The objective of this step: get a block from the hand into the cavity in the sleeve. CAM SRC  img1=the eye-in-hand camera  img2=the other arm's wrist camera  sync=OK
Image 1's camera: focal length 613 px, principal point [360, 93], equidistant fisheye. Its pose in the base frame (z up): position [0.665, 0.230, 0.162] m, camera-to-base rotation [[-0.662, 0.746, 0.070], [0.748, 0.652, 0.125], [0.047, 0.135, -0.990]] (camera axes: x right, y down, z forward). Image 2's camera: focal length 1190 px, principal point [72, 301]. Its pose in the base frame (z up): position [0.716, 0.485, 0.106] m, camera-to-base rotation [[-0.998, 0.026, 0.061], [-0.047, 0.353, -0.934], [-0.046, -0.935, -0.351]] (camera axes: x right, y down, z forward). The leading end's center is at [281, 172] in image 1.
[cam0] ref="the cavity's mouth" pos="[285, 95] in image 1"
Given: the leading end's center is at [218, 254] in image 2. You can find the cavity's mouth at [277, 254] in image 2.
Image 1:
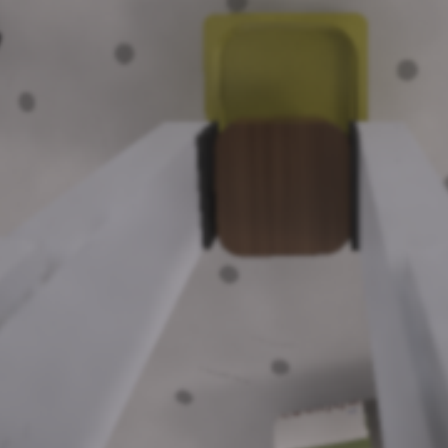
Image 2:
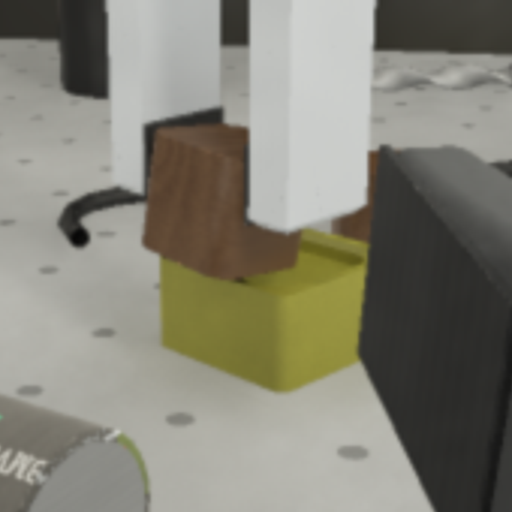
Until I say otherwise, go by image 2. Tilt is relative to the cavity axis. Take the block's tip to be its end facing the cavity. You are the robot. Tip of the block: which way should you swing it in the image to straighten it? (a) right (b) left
a
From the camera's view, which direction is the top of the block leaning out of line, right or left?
Right
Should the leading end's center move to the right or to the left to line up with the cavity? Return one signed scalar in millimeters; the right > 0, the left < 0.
13
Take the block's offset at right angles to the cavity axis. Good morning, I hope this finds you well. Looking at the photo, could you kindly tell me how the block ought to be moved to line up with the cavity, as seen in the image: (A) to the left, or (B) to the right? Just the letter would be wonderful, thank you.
B
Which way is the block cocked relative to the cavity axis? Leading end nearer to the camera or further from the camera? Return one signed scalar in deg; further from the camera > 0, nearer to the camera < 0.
-1
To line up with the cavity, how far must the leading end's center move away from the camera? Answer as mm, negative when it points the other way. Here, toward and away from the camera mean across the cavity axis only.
12
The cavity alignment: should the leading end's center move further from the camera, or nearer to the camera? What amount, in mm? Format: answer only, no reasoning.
12 mm further
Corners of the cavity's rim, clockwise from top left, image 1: [218, 29], [352, 28], [351, 160], [221, 160]
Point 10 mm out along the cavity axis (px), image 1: [281, 102]
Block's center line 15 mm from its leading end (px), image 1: [282, 183]
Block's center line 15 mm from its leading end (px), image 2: [229, 185]
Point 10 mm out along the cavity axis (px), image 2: [278, 210]
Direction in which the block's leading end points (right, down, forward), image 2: [-0.11, 0.93, 0.35]
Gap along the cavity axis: 4 mm
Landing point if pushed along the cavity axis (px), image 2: [218, 272]
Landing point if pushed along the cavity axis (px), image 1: [282, 168]
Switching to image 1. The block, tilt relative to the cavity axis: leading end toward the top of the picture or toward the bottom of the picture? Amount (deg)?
7° down
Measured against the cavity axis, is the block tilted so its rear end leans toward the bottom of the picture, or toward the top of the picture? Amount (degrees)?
7° up
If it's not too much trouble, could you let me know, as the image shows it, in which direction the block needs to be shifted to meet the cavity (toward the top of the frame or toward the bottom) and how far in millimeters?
Toward the top of the frame, 17 mm
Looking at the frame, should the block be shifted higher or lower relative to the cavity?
Higher
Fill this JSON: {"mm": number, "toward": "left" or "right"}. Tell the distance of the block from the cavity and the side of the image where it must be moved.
{"mm": 1, "toward": "right"}
